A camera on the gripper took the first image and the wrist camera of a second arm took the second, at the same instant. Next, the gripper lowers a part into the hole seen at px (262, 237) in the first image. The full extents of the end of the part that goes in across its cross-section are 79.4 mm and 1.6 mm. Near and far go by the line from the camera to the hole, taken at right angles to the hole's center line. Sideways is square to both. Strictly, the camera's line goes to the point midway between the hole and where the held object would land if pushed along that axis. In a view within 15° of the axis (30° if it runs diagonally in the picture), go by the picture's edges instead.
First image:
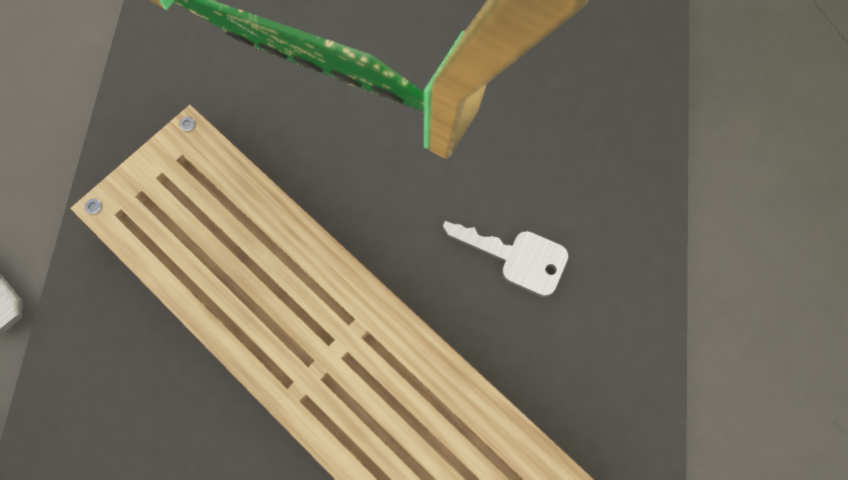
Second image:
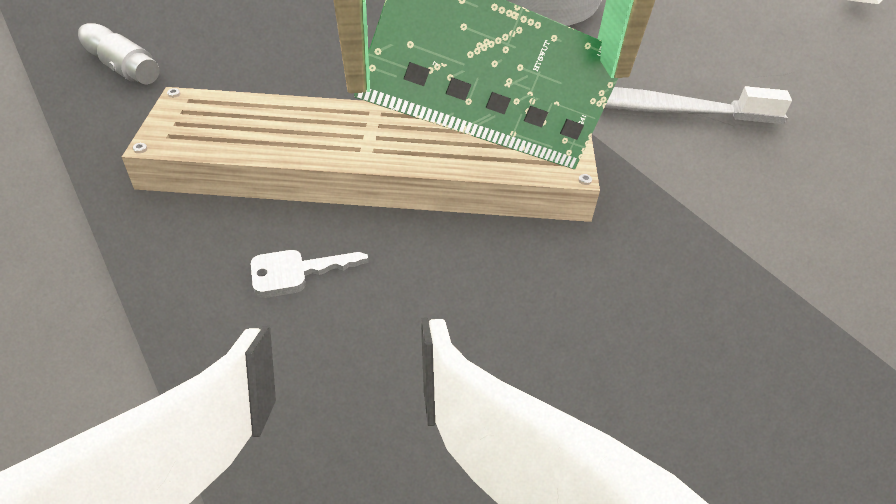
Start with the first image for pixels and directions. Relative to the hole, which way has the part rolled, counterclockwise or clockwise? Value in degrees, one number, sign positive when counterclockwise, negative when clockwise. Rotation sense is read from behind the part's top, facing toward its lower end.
13
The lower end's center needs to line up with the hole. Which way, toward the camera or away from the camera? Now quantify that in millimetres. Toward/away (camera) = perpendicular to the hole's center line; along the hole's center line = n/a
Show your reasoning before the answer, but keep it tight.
The first image: lower end at (348, 81), hole at (262, 237)
The second image: lower end at (471, 135), hole at (469, 157)
Let g be the gap along the axis, d the offset away from the first image's camera, and s the offset to the right in the first image
s ≈ 40.8 mm
In the first image it looks 21.1 mm out along the axis: 0.36 g + 0.9 d - 0.23 s = 21.1
In the second image it looks 7.0 mm out along the axis: 0.79 g - 0.23 d - 0.57 s = 7.0
Solving: g = 43.1 mm, d = 16.6 mm
=> 16.6 mm toward
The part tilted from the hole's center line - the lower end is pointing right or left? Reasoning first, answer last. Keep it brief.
Lower end at (348, 81)
30 mm back along its center line: (274, 35)
If it were straight, that would be at (335, 15)
The difference has a component of 62.3 px left
At about 4.26 px/mm, that's 62.3 / 4.26 = 14.6 mm
Its top leans asin(14.6 / 30) = 29° that way, so its lower end points right
=> right
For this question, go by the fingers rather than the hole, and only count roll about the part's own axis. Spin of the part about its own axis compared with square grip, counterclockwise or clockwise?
counterclockwise
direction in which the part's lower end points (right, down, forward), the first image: [0.49, 0.17, 0.86]
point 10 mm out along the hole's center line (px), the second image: (471, 137)
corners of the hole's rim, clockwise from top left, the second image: (374, 148), (565, 162), (566, 166), (373, 153)
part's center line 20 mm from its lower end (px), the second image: (495, 76)
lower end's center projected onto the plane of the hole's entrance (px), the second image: (463, 231)
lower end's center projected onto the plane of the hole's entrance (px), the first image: (361, 147)
